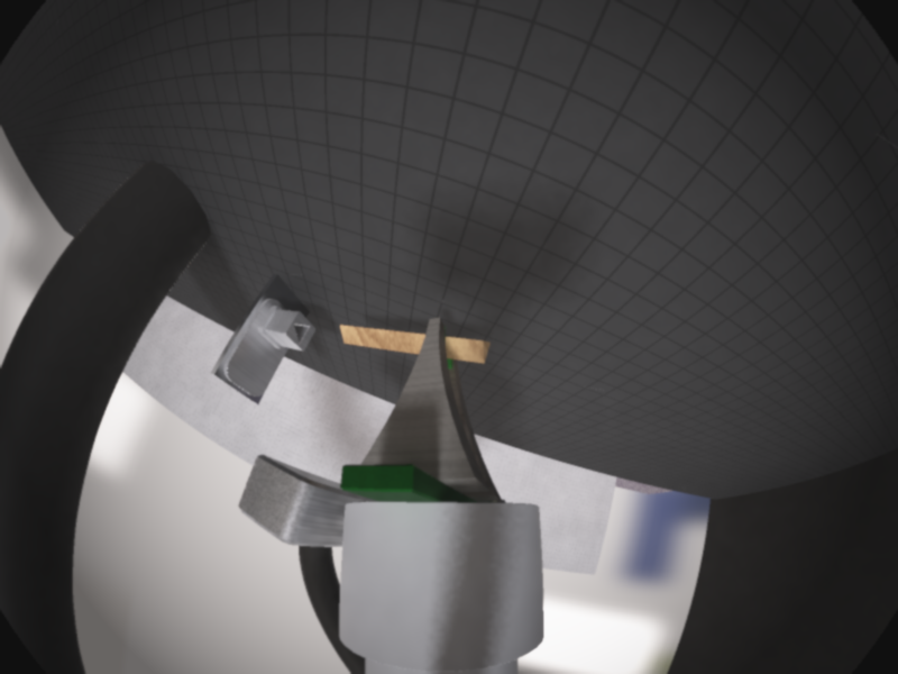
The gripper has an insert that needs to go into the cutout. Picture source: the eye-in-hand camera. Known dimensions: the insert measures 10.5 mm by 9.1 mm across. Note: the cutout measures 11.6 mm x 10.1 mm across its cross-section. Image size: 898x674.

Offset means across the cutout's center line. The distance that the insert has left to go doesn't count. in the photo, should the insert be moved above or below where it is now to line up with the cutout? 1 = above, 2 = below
2
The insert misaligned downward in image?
No
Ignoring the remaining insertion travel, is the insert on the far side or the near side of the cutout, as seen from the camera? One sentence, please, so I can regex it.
It is on the far side.
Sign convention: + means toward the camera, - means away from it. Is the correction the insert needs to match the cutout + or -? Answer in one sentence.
The correction is +.
